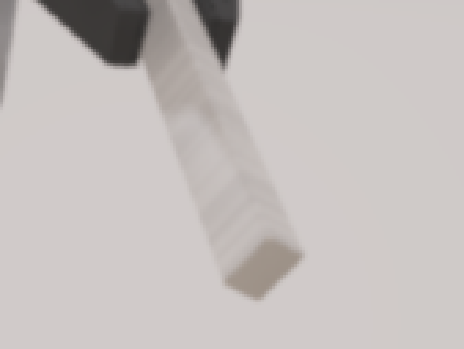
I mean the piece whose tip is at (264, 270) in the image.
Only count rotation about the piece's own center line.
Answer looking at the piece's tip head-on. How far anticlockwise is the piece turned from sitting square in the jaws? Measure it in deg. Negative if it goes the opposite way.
-26
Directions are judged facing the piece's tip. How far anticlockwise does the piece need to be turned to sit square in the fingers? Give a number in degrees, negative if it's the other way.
+26
